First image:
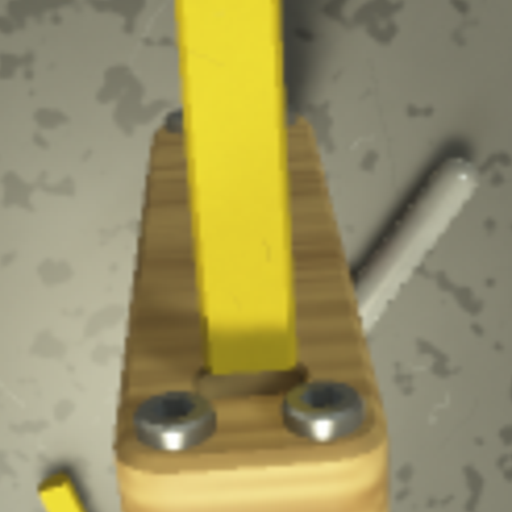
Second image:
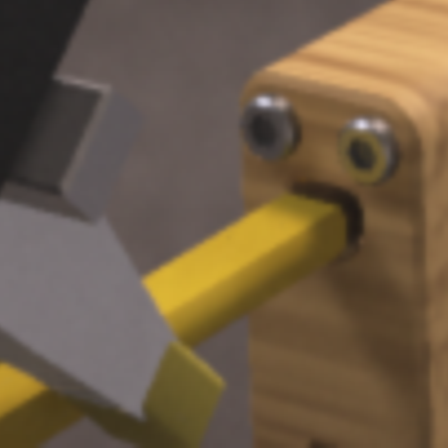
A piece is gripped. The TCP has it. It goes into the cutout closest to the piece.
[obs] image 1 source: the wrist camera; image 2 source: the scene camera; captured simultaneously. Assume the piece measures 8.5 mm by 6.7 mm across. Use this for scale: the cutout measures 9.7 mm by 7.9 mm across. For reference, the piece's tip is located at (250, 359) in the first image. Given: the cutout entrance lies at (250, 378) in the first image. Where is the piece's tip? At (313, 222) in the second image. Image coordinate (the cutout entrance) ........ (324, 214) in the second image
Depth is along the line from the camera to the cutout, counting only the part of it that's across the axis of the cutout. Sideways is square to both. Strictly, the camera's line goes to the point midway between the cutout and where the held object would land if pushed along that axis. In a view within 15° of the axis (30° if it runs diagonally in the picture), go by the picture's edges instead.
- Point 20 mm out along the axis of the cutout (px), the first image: (236, 167)
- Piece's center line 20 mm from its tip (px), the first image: (236, 147)
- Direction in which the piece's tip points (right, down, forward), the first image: [0.03, 0.86, 0.51]
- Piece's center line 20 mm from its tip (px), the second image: (196, 294)
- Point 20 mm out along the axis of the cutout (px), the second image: (207, 285)
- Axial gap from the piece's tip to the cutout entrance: 1.7 mm
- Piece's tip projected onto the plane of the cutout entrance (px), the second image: (323, 216)
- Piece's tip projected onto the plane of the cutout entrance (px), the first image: (251, 376)
